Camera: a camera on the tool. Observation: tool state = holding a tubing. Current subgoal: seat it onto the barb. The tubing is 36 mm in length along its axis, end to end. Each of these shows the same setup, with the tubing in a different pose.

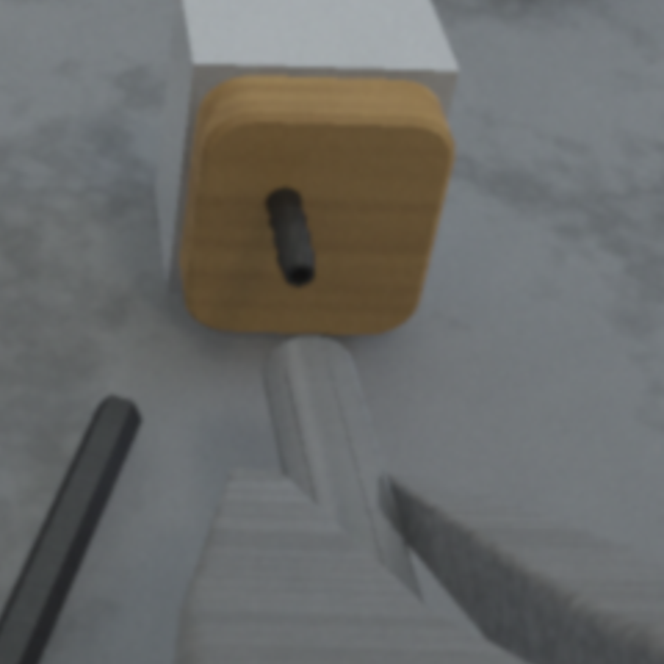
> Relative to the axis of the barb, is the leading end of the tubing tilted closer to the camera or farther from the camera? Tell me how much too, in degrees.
farther, 5.8 degrees
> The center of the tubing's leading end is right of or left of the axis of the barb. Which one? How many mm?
left, 1.5 mm
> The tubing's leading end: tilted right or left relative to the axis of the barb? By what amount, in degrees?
left, 1.6 degrees
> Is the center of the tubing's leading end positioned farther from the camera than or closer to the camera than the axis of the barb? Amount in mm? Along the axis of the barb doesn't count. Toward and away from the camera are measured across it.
farther, 4.4 mm

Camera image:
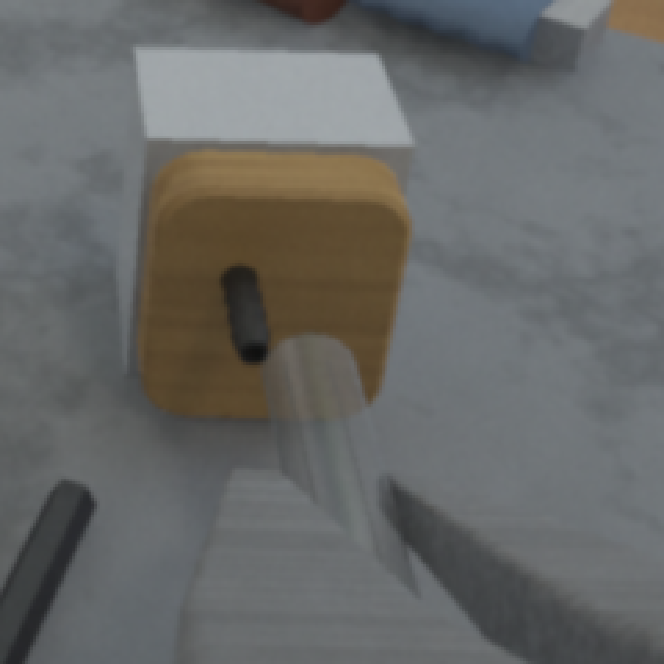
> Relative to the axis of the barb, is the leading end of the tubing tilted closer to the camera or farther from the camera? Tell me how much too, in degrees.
0.0 degrees
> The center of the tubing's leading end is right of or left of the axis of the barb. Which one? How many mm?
right, 5.6 mm
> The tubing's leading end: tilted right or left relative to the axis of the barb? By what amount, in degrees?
0.0 degrees
